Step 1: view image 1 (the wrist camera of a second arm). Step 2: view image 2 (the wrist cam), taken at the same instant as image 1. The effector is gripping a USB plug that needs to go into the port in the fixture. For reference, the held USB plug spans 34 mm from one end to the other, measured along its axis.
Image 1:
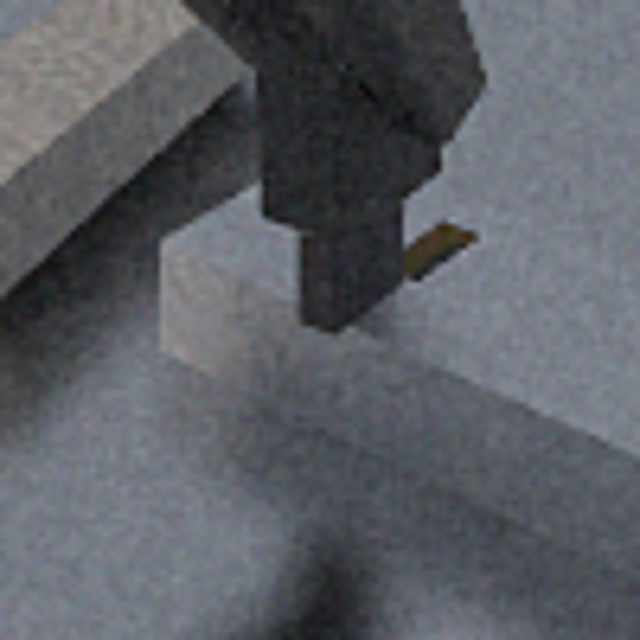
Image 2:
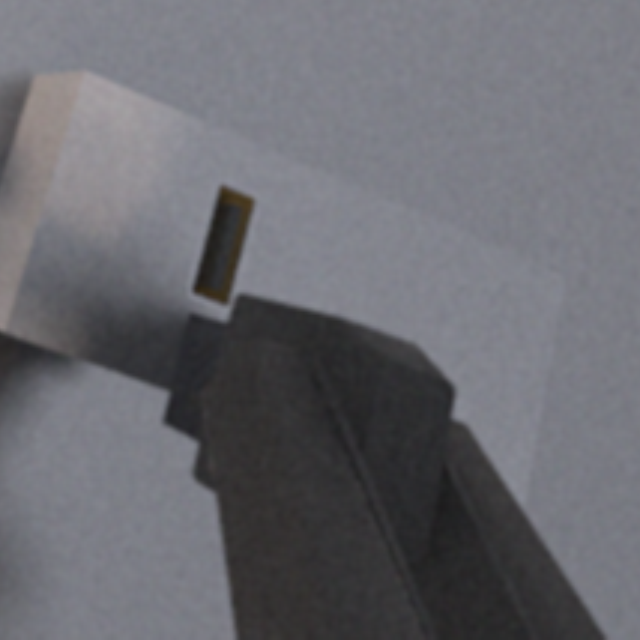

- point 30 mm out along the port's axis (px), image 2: (422, 280)
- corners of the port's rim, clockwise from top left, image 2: (219, 182), (256, 198), (228, 308), (189, 293)

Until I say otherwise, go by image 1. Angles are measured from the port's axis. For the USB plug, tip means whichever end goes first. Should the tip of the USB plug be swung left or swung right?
It should be swung left.

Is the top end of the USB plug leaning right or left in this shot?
Left.
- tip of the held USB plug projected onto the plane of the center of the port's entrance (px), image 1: (351, 307)
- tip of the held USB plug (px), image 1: (351, 304)

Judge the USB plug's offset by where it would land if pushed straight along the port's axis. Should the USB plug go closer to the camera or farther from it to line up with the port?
Farther

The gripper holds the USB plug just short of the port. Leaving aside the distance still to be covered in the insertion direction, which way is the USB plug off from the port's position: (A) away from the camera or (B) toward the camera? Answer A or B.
B
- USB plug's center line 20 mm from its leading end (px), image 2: (299, 416)
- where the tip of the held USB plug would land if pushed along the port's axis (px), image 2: (191, 371)
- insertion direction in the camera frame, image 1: [-0.05, 0.83, 0.55]
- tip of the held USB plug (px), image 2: (192, 372)
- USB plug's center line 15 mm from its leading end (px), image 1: (352, 168)
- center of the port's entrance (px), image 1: (429, 251)
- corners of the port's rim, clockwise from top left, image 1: (375, 267), (442, 220), (482, 236), (416, 284)

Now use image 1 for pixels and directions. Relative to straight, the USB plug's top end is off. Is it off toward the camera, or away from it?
away
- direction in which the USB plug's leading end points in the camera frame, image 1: [0.00, 0.85, 0.52]
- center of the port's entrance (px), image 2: (223, 244)

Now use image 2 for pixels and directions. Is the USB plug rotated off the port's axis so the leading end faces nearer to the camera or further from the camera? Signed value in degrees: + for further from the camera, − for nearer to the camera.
4
